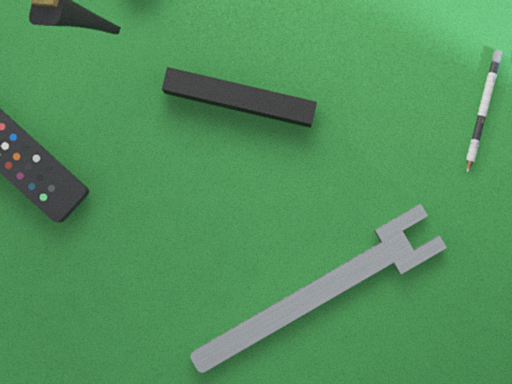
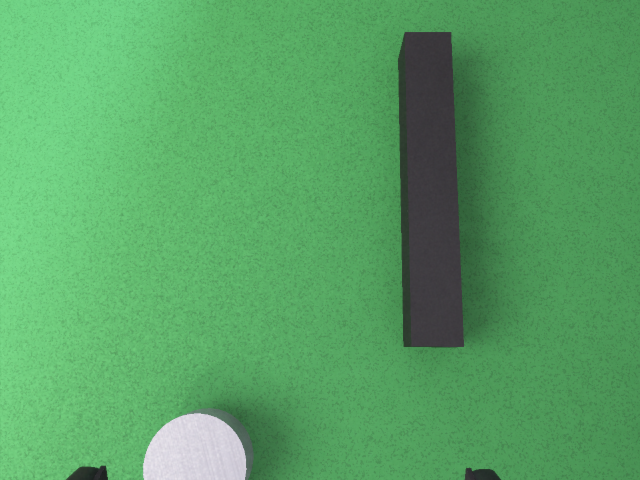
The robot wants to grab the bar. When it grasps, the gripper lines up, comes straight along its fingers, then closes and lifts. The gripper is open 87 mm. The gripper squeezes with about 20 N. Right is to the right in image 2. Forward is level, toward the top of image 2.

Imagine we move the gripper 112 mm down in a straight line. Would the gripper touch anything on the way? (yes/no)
yes
